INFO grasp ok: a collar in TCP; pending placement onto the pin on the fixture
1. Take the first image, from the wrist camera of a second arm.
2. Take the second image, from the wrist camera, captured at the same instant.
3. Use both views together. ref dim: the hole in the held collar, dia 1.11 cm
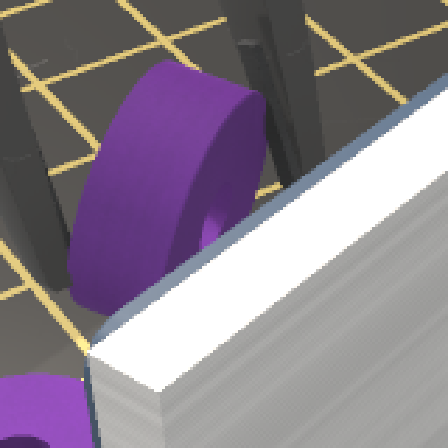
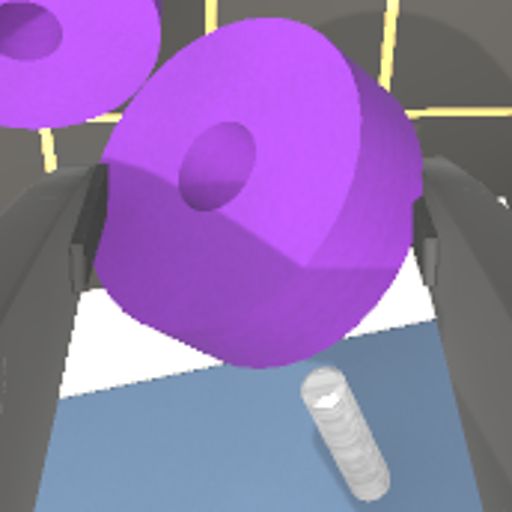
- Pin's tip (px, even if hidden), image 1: [348, 276]
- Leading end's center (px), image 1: [216, 216]
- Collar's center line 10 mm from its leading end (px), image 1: [154, 193]
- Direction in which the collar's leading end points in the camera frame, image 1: [0.93, 0.34, -0.11]
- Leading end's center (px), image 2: [285, 211]
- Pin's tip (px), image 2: [321, 383]
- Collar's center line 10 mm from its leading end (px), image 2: [238, 179]
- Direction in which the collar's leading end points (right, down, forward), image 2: [0.57, 0.48, 0.67]
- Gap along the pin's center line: 28.9 mm
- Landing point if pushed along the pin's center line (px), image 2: [346, 343]
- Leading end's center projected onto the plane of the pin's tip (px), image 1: [367, 292]

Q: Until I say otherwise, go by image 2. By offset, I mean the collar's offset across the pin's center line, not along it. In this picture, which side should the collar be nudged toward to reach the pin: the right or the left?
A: It should be nudged toward the left.

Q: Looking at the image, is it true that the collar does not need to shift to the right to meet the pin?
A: Yes

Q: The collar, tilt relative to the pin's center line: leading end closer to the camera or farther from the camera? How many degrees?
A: 5 deg farther

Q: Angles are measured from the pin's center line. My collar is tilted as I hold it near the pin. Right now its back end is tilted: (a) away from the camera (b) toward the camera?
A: b

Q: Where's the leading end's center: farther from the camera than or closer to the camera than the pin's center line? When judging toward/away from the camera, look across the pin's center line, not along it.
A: Farther

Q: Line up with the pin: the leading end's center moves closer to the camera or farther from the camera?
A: Closer

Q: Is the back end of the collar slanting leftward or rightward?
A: It slants leftward.

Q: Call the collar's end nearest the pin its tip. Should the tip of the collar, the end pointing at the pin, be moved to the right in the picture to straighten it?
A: No

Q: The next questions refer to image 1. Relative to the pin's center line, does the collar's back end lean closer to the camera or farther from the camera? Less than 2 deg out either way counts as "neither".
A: Closer

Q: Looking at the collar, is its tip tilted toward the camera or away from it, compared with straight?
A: away

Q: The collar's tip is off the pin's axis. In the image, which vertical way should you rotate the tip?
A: Down

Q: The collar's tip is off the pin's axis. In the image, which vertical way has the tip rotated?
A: Up
